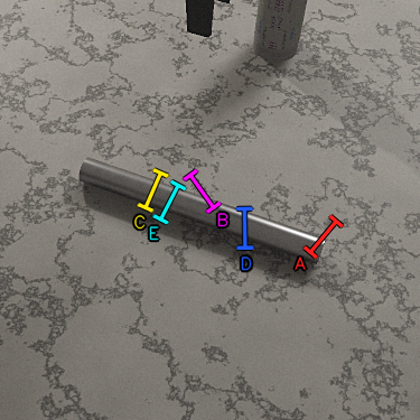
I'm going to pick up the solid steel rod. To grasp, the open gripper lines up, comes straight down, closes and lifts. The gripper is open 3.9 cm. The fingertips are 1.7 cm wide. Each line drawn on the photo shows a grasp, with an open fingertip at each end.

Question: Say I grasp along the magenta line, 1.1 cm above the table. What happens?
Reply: A finger hits the solid steel rod on the way in.
